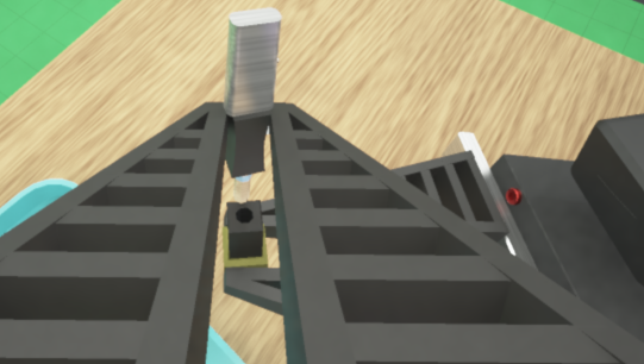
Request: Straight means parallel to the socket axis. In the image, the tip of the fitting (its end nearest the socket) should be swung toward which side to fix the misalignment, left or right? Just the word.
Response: right
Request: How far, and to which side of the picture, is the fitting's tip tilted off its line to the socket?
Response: 2.9° to the left
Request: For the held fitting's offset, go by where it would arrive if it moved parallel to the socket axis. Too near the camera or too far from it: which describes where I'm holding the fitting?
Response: Too far from it.
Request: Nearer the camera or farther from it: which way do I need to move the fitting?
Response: Nearer the camera.
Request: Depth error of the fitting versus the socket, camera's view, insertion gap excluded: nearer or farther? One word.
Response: farther
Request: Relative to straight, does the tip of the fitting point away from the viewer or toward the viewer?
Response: toward
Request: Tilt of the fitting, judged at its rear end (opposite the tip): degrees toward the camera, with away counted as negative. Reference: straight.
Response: -1.9°
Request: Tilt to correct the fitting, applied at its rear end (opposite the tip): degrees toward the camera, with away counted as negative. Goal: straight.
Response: 1.9°
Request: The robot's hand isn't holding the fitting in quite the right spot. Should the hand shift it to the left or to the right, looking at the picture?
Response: It should shift it to the right.
